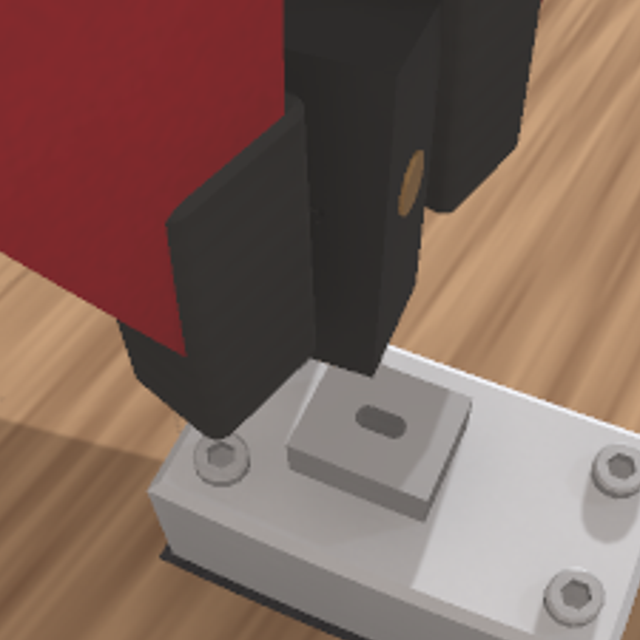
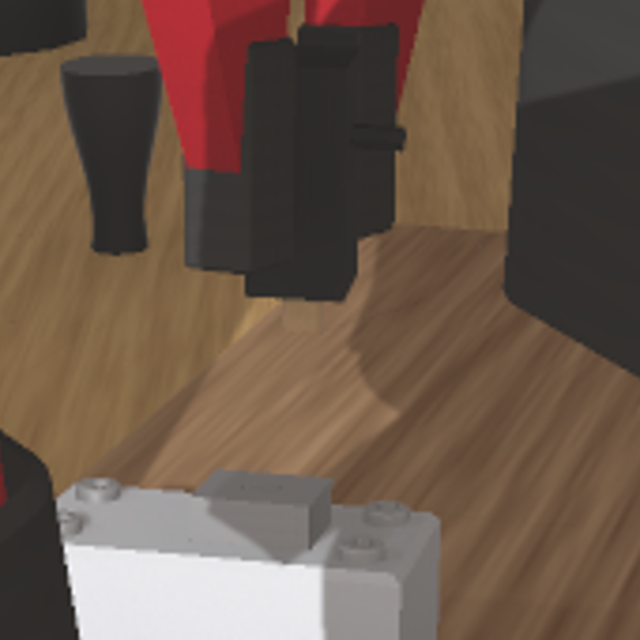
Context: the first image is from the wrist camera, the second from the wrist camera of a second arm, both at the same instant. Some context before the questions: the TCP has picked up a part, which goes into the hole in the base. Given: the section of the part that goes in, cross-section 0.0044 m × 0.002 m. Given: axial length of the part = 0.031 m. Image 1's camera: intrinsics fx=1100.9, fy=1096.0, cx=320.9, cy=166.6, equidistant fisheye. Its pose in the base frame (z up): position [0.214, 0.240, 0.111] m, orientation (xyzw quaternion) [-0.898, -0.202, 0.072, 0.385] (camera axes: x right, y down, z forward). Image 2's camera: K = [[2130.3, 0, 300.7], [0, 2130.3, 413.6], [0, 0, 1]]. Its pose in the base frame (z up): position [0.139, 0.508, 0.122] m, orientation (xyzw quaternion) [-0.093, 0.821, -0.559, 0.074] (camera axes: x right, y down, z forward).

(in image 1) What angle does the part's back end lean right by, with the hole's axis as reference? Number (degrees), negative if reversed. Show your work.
Tip at (322, 352)
30 mm back along its center line: (331, 28)
If it were straight, that would be at (311, 76)
The difference has a component of 18.2 px right
At about 17.6 px/mm, that's 18.2 / 17.6 = 1.0 mm
Its back end leans asin(1.0 / 30) = 2° that way, so its tip points left
Answer: 2

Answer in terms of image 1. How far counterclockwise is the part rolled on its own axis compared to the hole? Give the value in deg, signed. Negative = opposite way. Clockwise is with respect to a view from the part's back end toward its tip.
3

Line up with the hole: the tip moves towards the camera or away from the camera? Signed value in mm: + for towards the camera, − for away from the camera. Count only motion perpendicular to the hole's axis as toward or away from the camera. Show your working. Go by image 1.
Image 1: tip at (322, 352), hole at (381, 421)
Image 2: tip at (302, 328), hole at (262, 487)
Let g be the gap along the axis, d the offset away from image 1's camera, and s the offset to the right in image 1
s ≈ -4.9 mm
In image 1 it looks 5.1 mm out along the axis: 0.45 g + 0.89 d + 0.05 s = 5.1
In image 2 it looks 18.0 mm out along the axis: 0.96 g - 0.29 d - 0.05 s = 18.0
Solving: g = 17.6 mm, d = -2.9 mm
Answer: -2.9

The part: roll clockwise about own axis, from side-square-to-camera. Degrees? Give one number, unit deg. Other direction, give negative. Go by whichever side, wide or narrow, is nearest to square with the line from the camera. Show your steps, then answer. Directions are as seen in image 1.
Across its tip, its midline runs from (295, 343) to (349, 360)
Square to the camera, that would run from (293, 351) to (351, 352)
So it's rolled about 20° clockwise
Answer: 20

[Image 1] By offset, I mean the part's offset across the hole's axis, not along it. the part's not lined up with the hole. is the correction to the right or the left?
to the right

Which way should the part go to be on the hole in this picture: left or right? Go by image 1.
right

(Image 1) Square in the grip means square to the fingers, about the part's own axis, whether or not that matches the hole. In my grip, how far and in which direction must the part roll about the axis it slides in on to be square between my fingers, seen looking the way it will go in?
19° clockwise

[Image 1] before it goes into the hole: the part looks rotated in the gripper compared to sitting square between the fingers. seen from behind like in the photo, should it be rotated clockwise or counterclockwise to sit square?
clockwise

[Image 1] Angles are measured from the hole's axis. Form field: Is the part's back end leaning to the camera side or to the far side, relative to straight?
The back end leans 8° to the far side.

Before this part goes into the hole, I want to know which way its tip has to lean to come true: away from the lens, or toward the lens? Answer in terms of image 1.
Away from the lens
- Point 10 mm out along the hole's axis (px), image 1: (383, 368)
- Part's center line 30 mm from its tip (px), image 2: (302, 68)
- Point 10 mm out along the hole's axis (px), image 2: (262, 402)
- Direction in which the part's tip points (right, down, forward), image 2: [0.00, 0.92, 0.40]
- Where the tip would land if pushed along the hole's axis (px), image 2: (300, 478)
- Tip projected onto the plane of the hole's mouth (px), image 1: (326, 450)
